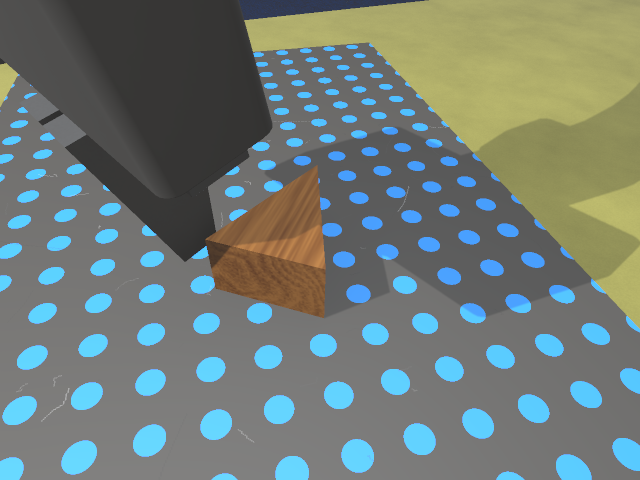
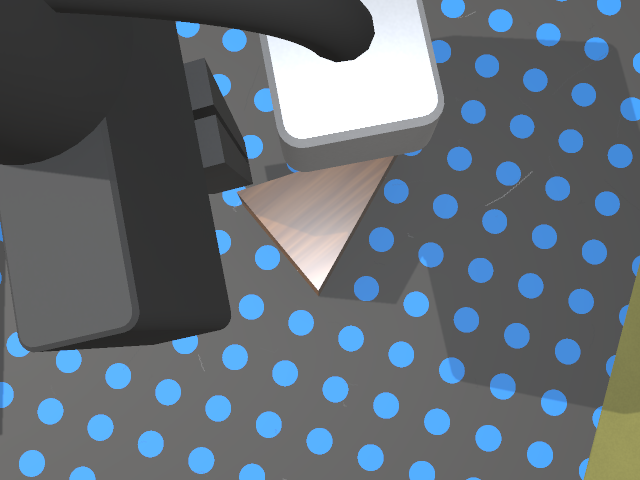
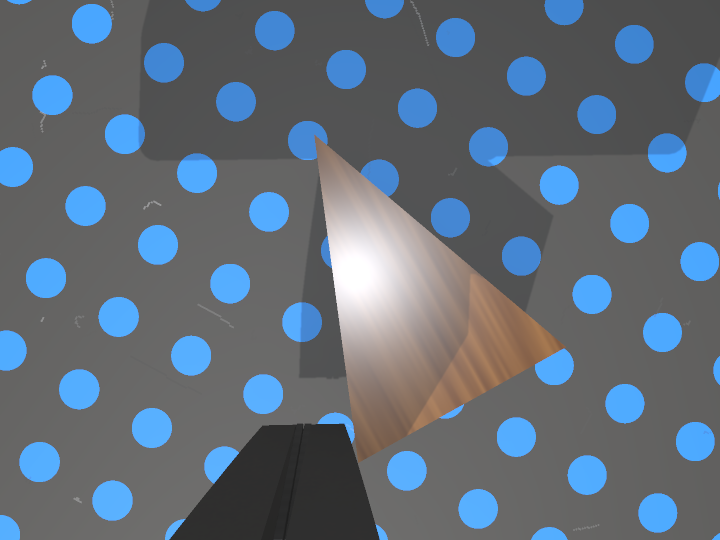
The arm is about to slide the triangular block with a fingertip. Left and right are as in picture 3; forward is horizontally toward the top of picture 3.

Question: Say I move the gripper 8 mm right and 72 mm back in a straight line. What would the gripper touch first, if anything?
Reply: Nothing
